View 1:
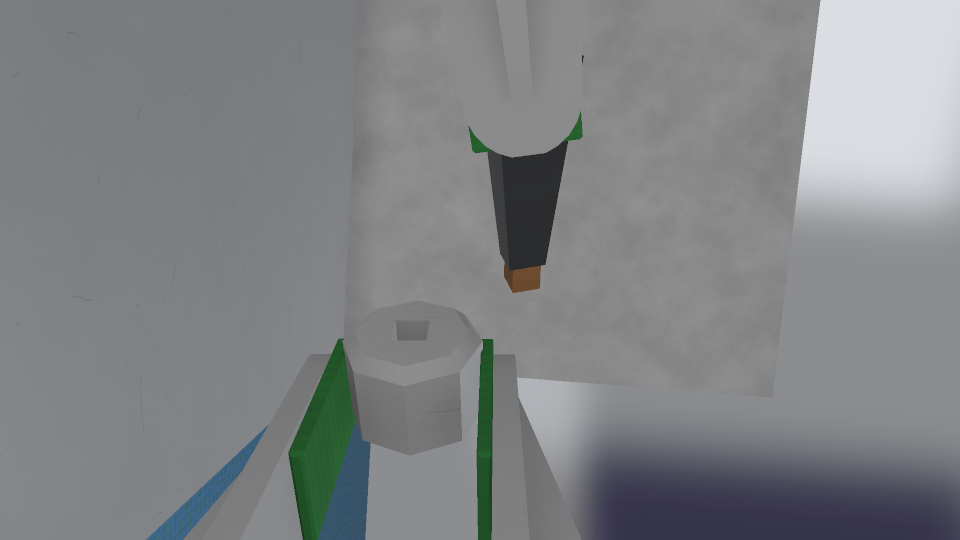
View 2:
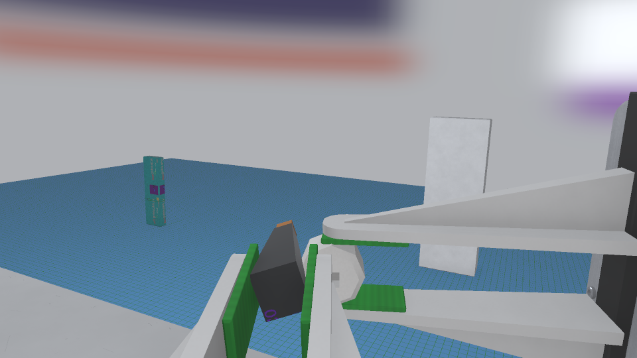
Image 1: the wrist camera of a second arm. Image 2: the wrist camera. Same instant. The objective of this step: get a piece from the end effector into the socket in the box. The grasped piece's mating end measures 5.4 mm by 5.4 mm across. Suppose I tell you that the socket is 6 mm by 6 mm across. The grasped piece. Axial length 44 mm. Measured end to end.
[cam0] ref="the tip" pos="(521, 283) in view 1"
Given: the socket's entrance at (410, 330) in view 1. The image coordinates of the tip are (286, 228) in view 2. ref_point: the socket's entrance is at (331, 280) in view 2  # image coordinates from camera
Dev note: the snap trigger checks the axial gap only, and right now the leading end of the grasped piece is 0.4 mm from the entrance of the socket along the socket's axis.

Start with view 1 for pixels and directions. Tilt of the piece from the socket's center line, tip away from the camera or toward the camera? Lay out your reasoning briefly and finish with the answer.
Tip at (521, 283)
20 mm back along its center line: (523, 188)
If it were straight, that would be at (523, 185)
The difference has a component of 3.5 px toward the camera
At about 2.18 px/mm, that's 3.5 / 2.18 = 1.6 mm
Its rear end leans asin(1.6 / 20) = 5° that way, so its tip points away from the camera
Answer: away

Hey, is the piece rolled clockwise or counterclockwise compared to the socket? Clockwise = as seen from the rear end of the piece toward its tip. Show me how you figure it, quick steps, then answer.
Across its tip, its midline runs from (508, 285) to (535, 281)
Matched to the socket, that would run from (507, 283) to (536, 283)
So it's rolled about 16° counterclockwise
Answer: counterclockwise

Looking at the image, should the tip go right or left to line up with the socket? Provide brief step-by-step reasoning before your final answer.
Tip at (521, 283), socket at (410, 330)
Gap along the axis ≈ 0.4 mm
Pushed straight in, it lands at (521, 285)
Its miss has a component of 111.9 px right
Scale that way ≈ 5.53 px/mm
Offset = 111.9 / 5.53 = 20.2 mm
Answer: left

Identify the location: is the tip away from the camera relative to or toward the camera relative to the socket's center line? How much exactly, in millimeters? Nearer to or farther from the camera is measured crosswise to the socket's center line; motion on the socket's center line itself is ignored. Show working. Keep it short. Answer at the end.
View 1: tip at (521, 283), socket at (410, 330)
View 2: tip at (286, 228), socket at (331, 280)
Let g be the gap along the axis, d the offset away from view 1's camera, and s the offset to the right in view 1
s ≈ 20.3 mm
In view 1 it looks 7.0 mm out along the axis: 0.83 g + 0.56 d - 0.06 s = 7.0
In view 2 it looks -15.9 mm across the axis (right is positive): -1.0 d - 0.08 s = -15.9
Solving: g = 0.3 mm, d = 14.3 mm
Answer: away, 14.3 mm

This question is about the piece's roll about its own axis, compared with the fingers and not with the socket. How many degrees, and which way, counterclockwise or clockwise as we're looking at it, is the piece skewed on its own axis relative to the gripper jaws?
16 degrees counterclockwise
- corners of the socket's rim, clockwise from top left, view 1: (395, 320), (429, 320), (426, 340), (390, 340)
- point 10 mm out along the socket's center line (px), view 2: (330, 294)
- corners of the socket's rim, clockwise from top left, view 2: (322, 272), (339, 272), (339, 287), (322, 287)
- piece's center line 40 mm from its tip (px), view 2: (281, 285)
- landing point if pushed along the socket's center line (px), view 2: (286, 228)
